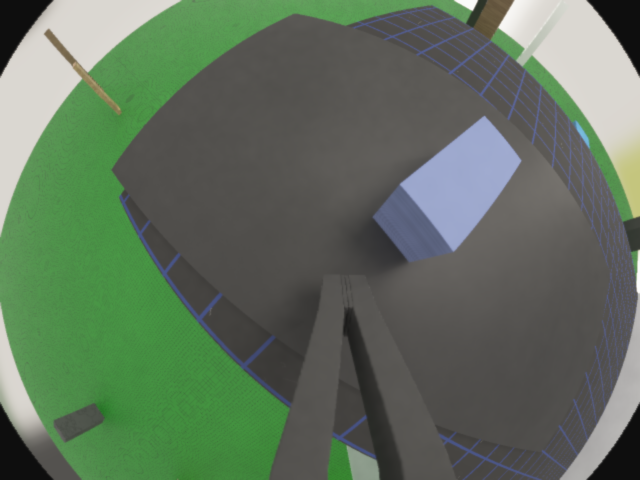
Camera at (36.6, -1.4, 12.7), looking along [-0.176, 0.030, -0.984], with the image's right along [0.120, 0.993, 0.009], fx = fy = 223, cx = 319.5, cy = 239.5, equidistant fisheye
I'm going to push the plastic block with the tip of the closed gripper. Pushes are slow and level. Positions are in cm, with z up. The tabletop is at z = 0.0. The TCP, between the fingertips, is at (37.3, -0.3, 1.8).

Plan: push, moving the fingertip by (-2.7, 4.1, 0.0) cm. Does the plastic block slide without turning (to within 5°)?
Yes

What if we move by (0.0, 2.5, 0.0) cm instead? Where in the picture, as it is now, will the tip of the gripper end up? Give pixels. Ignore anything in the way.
(391, 283)
